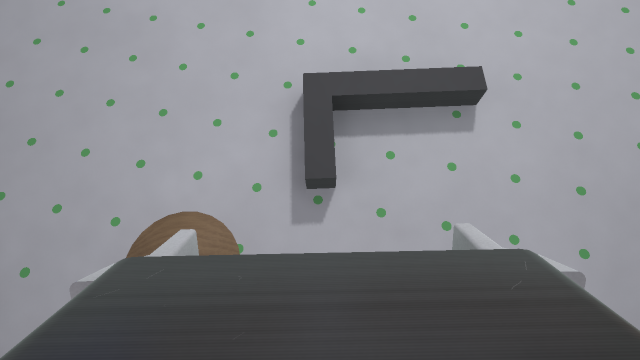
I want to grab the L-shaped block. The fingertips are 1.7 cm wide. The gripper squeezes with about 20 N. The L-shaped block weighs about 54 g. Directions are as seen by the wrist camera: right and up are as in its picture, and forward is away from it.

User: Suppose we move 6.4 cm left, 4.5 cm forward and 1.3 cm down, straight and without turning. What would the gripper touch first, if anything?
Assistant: Nothing

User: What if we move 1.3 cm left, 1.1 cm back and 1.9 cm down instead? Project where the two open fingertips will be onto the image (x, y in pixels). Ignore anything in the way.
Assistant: (153, 302) and (428, 296)

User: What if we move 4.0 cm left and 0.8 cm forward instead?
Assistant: (112, 244) and (353, 239)
